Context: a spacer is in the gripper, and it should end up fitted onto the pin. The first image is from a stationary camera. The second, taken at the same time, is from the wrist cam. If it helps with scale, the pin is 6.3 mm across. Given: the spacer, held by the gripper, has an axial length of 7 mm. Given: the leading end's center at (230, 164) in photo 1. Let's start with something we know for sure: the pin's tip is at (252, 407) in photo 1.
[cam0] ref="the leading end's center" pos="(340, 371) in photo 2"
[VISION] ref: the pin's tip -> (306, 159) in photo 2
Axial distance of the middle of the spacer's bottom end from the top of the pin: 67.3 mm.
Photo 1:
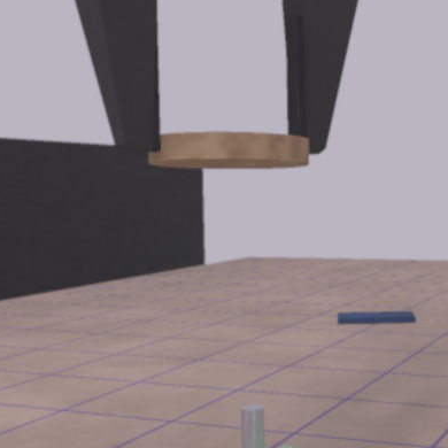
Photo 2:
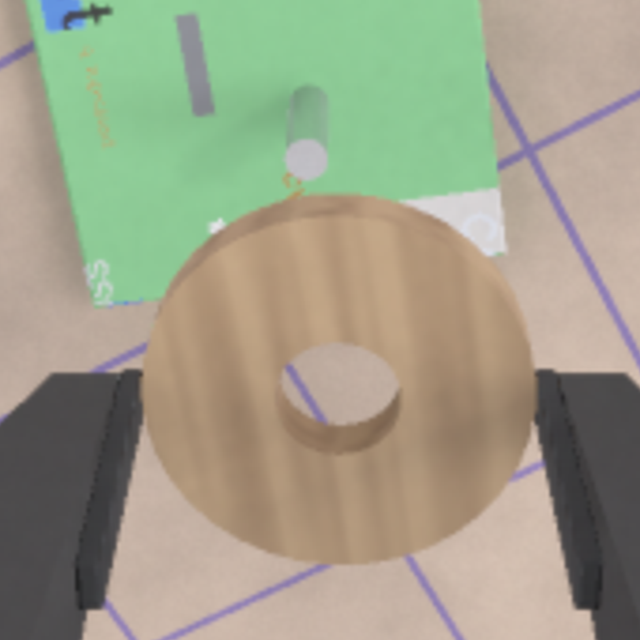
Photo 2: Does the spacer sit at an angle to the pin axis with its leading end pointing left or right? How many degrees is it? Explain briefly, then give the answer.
Leading end at (340, 371)
10 mm back along its center line: (337, 413)
If it were straight, that would be at (340, 412)
The difference has a component of 3.0 px left
At about 9.29 px/mm, that's 3.0 / 9.29 = 0.3 mm
Its tail end leans asin(0.3 / 10) = 2° that way, so its leading end points right
Final answer: Right, 2 degrees

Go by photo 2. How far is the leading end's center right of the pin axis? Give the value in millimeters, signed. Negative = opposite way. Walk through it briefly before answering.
Leading end at (340, 371), pin at (306, 159)
Gap along the axis ≈ 67.3 mm
Pushed straight on, it lands at (339, 167)
Its miss has a component of 33.5 px right
Scale that way ≈ 6.83 px/mm
Offset = 33.5 / 6.83 = 4.9 mm
Final answer: 4.9
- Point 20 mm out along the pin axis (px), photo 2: (304, 209)
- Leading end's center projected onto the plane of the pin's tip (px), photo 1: (235, 409)
